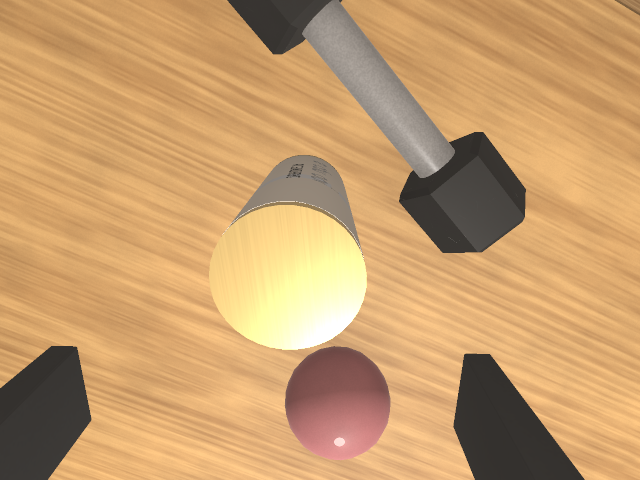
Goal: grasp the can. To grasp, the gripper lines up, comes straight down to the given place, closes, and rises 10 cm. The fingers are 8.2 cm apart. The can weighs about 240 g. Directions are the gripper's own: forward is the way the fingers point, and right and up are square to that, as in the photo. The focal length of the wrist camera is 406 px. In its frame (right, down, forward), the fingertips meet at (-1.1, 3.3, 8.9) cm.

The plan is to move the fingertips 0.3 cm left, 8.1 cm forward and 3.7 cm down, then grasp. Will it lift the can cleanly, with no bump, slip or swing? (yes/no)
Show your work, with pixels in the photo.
Open fingertips: (195, 334) and (382, 337)
Their height above the table: 10.4 cm
Way in: clear.
Between the pads: nothing. They close 0.3 cm to the side of it.
Answer: no

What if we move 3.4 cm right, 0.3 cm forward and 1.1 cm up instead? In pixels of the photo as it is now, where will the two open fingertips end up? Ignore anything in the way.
(240, 334) and (615, 341)

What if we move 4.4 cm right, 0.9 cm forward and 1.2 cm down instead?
(289, 404) and (615, 410)

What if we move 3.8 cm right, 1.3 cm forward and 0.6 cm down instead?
(267, 374) and (590, 380)

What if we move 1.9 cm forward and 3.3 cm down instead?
(140, 435) and (423, 441)
